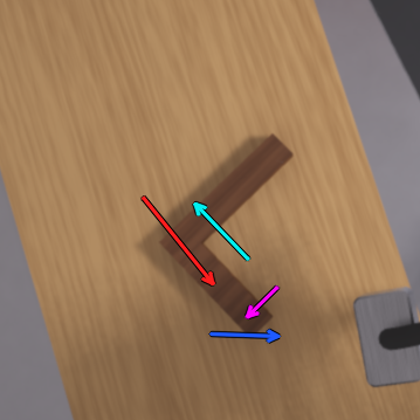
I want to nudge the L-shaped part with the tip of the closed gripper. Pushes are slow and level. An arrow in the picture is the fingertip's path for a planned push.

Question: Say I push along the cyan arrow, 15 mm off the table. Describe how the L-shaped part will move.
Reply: It slides along with almost no turn.
